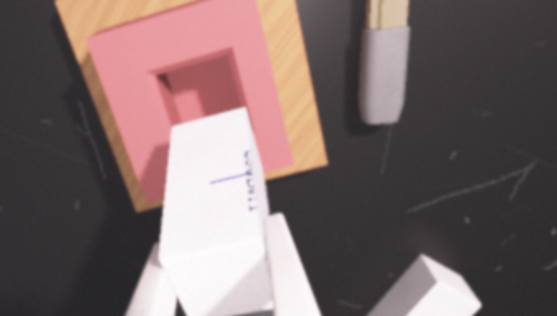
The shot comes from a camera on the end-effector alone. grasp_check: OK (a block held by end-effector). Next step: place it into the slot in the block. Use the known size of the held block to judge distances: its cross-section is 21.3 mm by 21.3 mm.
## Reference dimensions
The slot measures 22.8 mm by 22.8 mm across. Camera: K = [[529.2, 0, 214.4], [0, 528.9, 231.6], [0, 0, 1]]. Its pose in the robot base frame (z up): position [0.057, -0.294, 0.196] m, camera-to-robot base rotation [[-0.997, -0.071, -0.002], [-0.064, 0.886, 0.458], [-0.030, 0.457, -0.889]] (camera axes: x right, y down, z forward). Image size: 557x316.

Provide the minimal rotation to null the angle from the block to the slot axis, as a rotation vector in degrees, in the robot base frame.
[14, 3, 0]
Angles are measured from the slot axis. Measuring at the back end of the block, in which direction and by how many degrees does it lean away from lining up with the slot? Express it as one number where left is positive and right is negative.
-4°
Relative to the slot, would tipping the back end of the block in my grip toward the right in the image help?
No
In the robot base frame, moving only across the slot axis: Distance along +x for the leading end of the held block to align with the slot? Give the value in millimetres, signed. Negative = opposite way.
6
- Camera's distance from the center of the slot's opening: 16.5 cm
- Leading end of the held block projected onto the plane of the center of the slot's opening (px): (219, 136)
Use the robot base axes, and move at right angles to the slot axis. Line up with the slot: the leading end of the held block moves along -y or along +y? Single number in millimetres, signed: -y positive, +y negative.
10
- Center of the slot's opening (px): (201, 103)
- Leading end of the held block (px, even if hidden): (218, 147)
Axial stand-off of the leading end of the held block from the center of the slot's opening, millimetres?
Can't tell exactly from nearly end-on: about 0 to 14 mm. A look from the side would settle it.
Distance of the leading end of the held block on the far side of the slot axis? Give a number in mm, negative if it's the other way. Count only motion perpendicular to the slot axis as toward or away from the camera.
9
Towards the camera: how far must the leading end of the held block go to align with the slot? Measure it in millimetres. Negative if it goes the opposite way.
9
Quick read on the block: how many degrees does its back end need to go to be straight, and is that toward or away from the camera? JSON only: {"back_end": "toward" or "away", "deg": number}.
{"back_end": "toward", "deg": 13}
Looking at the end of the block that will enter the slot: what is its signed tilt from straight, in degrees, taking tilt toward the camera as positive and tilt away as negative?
13°
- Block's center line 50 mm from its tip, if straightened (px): (213, 223)
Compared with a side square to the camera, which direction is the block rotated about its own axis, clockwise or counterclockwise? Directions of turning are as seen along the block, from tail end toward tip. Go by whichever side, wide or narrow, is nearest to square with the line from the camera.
Counterclockwise
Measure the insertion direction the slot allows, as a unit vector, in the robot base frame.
[0.00, 0.00, -1.00]
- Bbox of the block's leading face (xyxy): [174, 108, 260, 182]
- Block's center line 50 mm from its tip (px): (222, 268)
